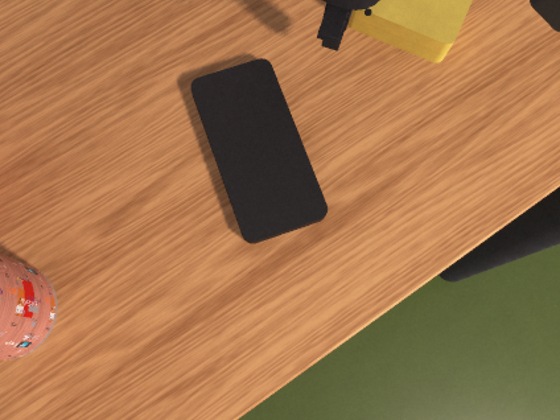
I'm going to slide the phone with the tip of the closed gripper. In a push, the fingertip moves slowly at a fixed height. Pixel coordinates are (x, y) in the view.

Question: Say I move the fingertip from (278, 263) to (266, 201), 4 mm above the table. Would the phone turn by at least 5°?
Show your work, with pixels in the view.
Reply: In the view, it goes mostly up.
The center of mass is at (257, 148).
The push's line passes through the center of mass.
Pushing up, through the center of mass, slides it with almost no turn.
Answer: No.
